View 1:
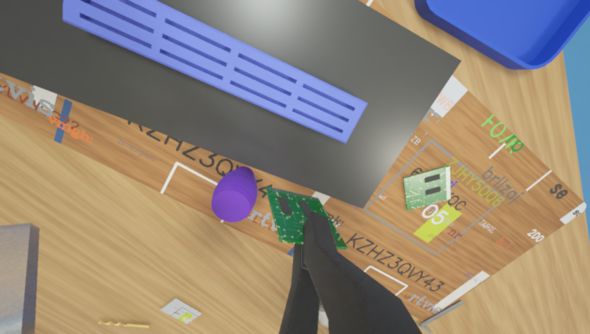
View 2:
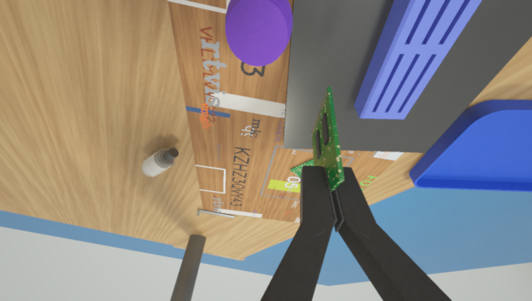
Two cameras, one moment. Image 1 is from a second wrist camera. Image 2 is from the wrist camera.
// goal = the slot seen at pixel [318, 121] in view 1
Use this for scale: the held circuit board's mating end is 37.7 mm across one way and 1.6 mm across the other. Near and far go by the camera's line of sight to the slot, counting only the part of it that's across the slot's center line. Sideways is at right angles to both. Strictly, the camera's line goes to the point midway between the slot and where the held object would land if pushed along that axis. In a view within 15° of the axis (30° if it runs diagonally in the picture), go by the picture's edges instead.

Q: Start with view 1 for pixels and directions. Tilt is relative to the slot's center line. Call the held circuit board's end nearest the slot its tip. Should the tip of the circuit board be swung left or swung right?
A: It should be swung right.

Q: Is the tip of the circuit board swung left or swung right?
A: It's swung left.

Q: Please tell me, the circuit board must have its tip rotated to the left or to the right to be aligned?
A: To the right.

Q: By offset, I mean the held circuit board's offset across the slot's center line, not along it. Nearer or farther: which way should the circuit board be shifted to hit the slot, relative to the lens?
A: Nearer

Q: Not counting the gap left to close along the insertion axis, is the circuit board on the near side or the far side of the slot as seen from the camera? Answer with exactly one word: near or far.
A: far

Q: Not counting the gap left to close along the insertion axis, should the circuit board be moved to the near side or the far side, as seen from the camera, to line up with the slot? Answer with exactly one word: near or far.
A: near

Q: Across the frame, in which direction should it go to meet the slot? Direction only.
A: right

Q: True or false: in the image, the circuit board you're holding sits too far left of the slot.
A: True

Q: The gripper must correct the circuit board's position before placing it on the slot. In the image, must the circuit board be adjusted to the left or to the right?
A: To the right

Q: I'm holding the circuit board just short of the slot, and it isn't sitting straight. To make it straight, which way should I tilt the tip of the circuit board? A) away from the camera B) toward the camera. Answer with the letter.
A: A

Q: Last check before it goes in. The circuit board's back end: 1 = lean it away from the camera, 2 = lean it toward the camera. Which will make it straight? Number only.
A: 2

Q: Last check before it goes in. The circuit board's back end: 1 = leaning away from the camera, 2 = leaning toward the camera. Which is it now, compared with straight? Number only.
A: 1
